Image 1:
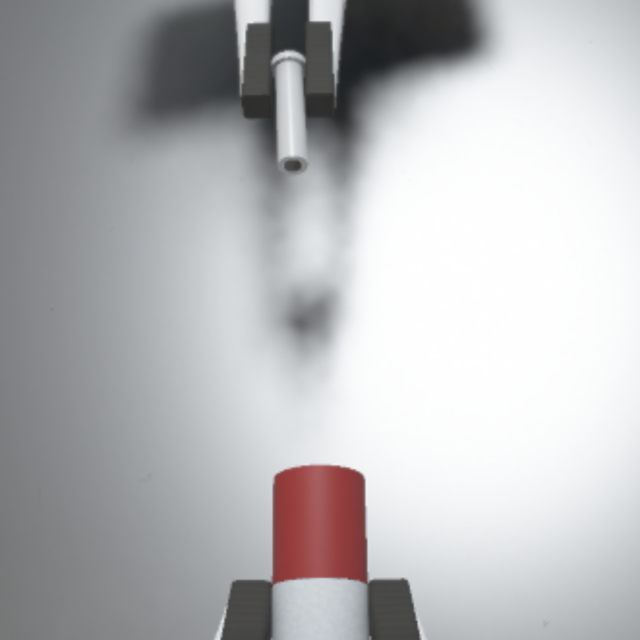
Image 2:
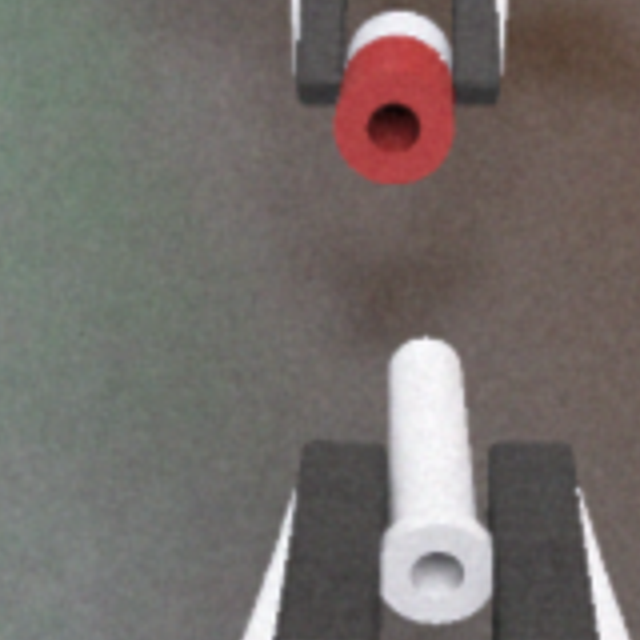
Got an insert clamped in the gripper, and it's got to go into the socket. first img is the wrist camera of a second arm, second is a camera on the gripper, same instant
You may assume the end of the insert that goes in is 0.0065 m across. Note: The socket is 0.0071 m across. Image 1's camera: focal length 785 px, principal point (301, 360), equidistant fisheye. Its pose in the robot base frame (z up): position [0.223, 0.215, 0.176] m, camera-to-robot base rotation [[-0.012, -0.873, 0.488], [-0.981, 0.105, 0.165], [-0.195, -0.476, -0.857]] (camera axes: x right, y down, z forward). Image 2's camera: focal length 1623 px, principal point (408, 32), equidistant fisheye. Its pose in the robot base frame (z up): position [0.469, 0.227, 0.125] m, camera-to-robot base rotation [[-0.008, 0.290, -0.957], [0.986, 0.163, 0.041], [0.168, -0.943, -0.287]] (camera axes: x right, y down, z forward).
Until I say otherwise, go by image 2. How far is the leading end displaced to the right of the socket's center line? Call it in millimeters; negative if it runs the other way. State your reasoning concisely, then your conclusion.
Leading end at (425, 370), socket at (393, 128)
Gap along the axis ≈ 69.8 mm
Pushed straight in, it lands at (430, 129)
Its miss has a component of 36.1 px to the right
Scale that way ≈ 7.66 px/mm
Offset = 36.1 / 7.66 = 4.7 mm
=> 4.7

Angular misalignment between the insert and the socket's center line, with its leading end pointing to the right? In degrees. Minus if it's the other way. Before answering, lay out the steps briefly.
Leading end at (425, 370)
30 mm back along its center line: (435, 552)
If it were straight, that would be at (421, 552)
The difference has a component of 14.5 px to the right
At about 13.61 px/mm, that's 14.5 / 13.61 = 1.1 mm
Its back end leans asin(1.1 / 30) = 2° that way, so its leading end points to the left
=> -2

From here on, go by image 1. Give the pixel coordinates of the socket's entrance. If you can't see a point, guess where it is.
(319, 479)

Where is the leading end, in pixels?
(292, 165)

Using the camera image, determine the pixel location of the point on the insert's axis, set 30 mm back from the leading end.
(289, 72)

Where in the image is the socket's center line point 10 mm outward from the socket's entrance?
(318, 425)

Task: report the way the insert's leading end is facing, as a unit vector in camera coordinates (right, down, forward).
[0.04, 0.89, -0.46]

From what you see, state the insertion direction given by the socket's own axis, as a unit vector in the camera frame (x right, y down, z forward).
[0.00, 0.89, -0.46]

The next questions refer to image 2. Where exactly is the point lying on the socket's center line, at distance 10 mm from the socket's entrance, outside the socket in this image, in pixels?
(391, 153)

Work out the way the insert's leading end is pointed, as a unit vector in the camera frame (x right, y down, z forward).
[-0.02, -0.26, 0.97]

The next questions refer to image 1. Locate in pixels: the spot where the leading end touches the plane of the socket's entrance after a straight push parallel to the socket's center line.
(291, 480)

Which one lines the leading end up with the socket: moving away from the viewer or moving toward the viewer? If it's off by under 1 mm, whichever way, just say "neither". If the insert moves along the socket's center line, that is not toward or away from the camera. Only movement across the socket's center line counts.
neither

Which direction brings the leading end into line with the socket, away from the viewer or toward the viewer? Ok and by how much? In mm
Toward, 0.2 mm

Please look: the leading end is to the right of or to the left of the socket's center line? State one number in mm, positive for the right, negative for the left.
-4.7
